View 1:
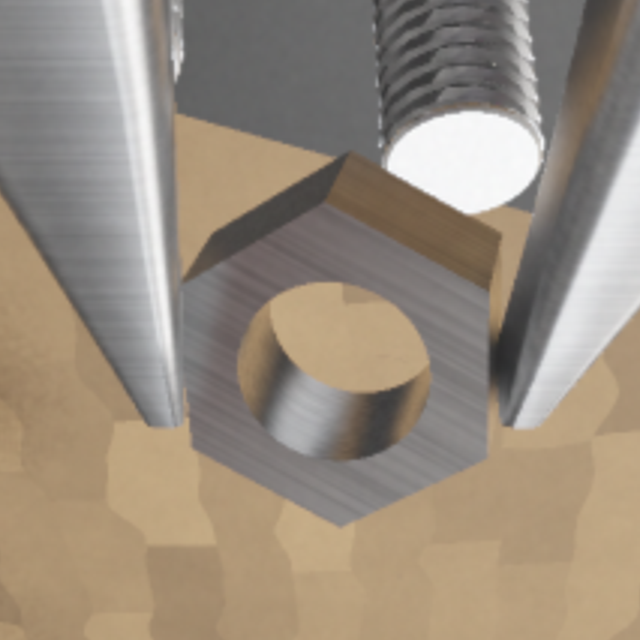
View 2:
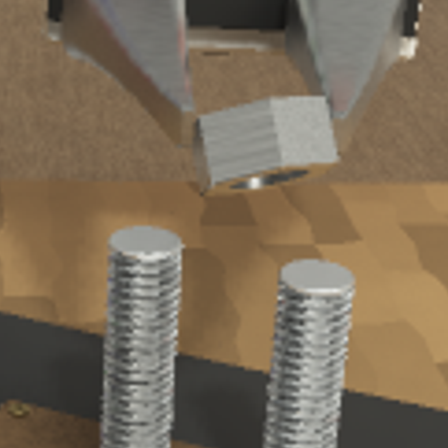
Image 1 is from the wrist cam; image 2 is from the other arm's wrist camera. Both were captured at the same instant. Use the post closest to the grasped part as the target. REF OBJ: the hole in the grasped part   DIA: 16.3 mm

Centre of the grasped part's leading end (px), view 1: (358, 310)
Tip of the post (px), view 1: (462, 165)
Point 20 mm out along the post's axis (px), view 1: (477, 335)
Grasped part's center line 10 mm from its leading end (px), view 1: (339, 356)
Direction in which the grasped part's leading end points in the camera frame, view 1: [0.22, -0.52, 0.83]
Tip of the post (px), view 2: (317, 274)
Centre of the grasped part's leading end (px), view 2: (269, 180)
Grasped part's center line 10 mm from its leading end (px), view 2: (259, 131)
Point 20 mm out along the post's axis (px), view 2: (326, 183)
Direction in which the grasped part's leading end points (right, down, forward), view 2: [0.19, 0.97, -0.17]
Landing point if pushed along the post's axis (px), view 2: (261, 267)
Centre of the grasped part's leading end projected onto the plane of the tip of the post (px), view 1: (350, 147)
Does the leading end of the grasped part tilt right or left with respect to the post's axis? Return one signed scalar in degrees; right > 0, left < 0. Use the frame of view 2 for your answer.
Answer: +16.5
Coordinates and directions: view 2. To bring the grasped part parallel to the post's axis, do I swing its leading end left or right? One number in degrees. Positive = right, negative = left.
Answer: -16.5
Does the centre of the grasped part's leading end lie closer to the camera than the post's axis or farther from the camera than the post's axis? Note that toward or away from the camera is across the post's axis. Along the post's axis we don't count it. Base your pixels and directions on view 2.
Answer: Farther
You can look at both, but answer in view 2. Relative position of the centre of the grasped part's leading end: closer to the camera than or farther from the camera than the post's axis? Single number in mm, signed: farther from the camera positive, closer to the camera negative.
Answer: +1
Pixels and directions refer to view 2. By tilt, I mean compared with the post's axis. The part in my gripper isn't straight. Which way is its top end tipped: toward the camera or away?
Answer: Away from the camera.
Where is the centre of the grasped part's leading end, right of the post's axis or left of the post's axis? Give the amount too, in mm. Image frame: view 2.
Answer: Left, 11 mm
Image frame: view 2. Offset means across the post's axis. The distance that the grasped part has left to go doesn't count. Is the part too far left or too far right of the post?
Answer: left
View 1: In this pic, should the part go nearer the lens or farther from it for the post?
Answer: Farther
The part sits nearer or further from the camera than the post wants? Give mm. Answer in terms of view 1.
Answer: Nearer, 4 mm.
